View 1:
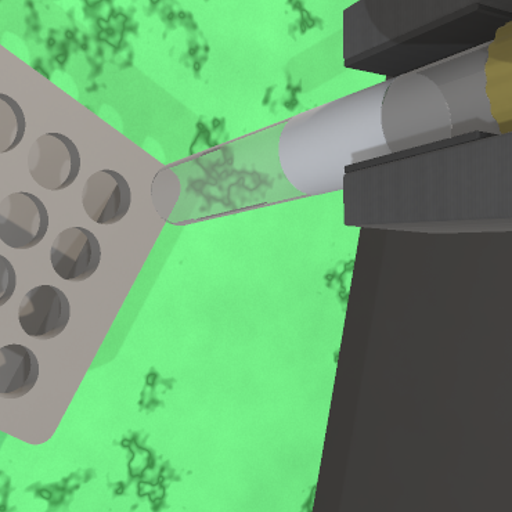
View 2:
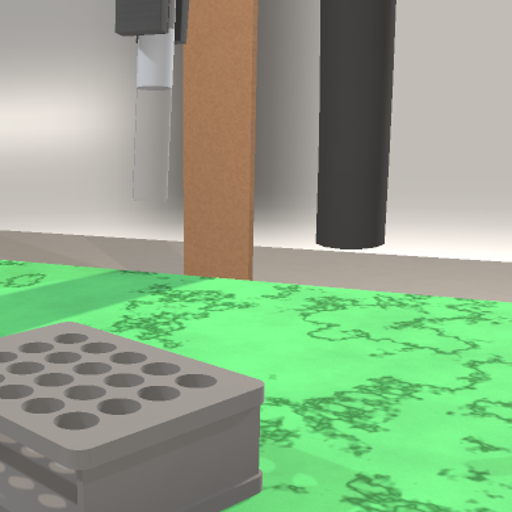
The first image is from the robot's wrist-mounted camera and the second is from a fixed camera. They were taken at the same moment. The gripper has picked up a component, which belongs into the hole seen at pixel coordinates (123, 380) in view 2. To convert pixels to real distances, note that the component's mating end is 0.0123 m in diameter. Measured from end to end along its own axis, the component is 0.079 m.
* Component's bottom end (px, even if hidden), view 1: (175, 195)
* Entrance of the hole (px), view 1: (21, 220)
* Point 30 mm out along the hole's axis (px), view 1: (64, 224)
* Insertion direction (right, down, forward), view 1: [-0.43, -0.13, 0.89]
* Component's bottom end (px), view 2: (149, 200)
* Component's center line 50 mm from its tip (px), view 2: (155, 54)
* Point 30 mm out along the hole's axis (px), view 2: (122, 301)
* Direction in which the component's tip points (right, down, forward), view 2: [-0.03, 0.99, 0.13]
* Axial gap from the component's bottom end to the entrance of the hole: 65.6 mm
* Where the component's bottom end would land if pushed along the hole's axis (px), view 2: (151, 376)
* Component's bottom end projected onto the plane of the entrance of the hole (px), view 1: (51, 195)
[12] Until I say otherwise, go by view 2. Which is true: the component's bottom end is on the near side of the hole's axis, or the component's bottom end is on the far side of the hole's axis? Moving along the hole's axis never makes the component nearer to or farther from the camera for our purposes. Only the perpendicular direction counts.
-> Far side
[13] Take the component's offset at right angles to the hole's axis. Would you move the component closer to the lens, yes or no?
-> Yes
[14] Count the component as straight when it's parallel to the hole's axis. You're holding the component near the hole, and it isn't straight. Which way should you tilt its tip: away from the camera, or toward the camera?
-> away
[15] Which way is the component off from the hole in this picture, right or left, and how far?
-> Right, 10.3 mm
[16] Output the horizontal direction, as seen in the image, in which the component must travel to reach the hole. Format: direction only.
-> left
